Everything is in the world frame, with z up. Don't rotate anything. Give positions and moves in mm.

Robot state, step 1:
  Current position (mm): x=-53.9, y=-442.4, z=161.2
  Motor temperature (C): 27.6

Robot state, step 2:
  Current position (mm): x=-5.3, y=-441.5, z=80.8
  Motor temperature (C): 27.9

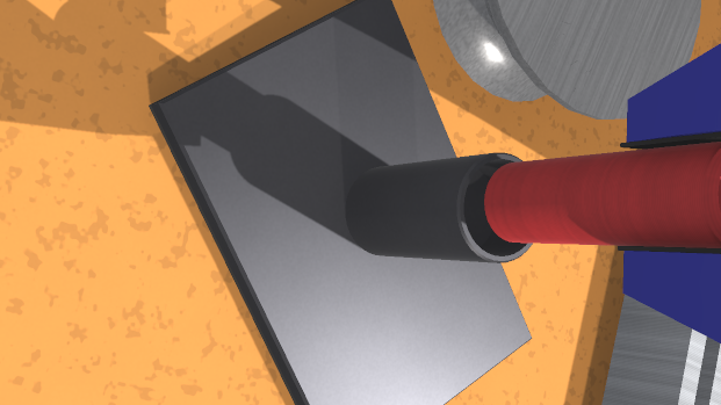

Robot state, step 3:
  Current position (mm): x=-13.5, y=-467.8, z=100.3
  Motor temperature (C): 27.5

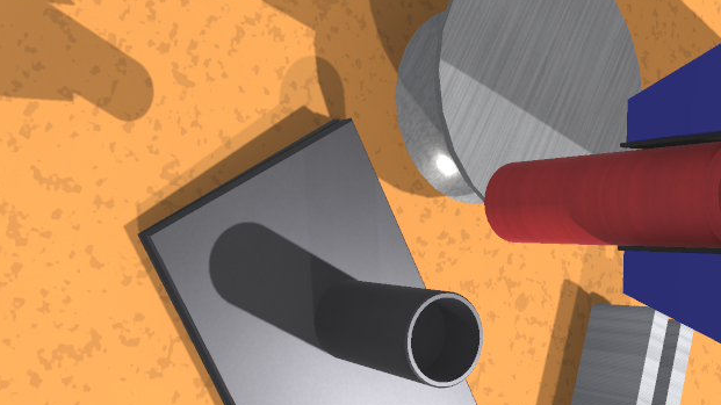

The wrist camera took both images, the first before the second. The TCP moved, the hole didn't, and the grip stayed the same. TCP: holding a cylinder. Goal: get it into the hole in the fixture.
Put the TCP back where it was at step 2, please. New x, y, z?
x=-5.3, y=-441.5, z=80.8
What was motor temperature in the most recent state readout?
27.5 C
